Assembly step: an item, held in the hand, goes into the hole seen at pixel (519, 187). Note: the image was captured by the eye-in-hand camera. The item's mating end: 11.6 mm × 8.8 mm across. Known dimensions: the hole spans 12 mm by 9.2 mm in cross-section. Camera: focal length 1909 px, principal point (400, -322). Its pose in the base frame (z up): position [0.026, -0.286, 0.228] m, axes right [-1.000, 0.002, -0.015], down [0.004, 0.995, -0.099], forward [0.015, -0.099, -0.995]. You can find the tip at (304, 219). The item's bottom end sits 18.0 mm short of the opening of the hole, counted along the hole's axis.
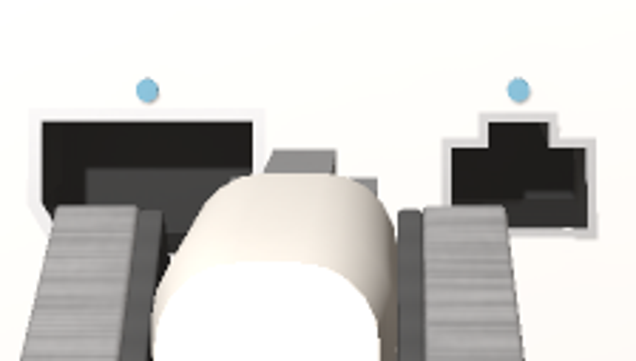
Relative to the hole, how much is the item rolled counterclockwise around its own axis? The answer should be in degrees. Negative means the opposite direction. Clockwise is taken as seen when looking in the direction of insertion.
0
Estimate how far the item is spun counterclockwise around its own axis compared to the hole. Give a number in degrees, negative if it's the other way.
0
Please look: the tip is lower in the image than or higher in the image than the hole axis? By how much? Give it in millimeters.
higher, 0.4 mm
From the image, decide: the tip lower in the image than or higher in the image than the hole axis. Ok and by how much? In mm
higher, 0.4 mm
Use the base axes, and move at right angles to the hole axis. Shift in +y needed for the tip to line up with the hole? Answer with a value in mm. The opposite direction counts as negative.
0.4
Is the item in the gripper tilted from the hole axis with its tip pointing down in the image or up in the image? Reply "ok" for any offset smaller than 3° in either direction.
ok
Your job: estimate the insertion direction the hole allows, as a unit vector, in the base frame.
[0.00, 0.00, -1.00]
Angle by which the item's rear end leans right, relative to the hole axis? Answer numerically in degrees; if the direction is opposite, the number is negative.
1
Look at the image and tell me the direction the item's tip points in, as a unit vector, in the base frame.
[0.02, 0.00, -1.00]
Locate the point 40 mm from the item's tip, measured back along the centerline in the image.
(270, 346)
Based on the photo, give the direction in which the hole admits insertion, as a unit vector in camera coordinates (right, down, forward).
[0.02, 0.10, 0.99]
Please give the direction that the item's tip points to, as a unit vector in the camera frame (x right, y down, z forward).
[0.00, 0.10, 1.00]
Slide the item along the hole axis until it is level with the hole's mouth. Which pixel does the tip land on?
(317, 182)
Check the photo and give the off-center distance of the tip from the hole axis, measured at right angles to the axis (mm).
17.8 mm
